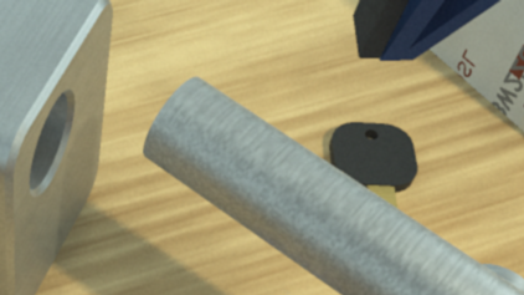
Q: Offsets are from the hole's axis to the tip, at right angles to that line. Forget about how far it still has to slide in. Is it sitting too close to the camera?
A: No
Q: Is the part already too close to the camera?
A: No
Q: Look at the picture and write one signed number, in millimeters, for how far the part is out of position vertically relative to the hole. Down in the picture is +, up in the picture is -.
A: -14.1 mm
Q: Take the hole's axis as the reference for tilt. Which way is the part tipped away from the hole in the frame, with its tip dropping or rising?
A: rising
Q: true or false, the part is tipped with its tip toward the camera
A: false
